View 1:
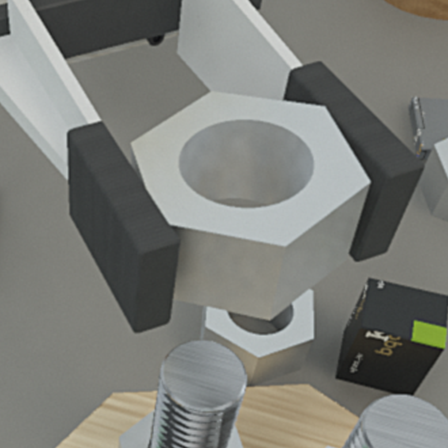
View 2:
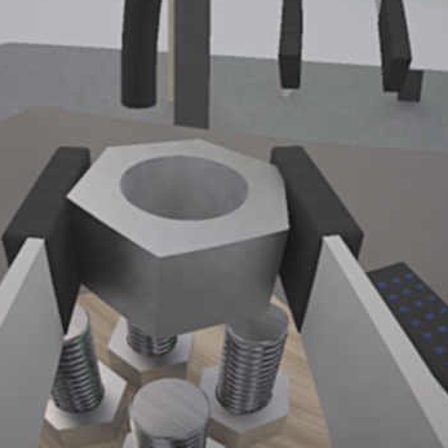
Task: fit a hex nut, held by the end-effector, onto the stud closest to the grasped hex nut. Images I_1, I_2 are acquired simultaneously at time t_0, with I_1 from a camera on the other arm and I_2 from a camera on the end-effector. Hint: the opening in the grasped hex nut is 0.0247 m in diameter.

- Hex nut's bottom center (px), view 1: [235, 239]
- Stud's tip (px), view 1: [203, 373]
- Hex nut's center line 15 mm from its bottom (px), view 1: [242, 183]
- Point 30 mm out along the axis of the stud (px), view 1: [219, 303]
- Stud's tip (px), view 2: [170, 406]
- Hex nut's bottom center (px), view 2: [178, 263]
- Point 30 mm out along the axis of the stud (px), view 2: [169, 347]
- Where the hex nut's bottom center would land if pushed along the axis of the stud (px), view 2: [177, 399]
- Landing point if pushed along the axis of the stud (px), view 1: [201, 383]
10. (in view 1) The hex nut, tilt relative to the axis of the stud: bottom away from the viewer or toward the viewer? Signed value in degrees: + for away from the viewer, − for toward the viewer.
0
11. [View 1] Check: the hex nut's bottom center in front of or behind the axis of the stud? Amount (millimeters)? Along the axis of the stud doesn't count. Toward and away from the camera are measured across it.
3 mm in front
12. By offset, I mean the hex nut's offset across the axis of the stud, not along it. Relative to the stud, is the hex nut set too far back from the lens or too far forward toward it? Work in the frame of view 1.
Too far forward toward the lens, 3 mm.
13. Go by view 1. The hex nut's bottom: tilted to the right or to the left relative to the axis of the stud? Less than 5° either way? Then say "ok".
ok
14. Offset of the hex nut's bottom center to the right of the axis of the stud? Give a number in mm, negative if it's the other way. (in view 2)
2
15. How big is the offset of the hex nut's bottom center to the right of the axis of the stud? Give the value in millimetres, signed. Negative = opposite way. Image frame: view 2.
2
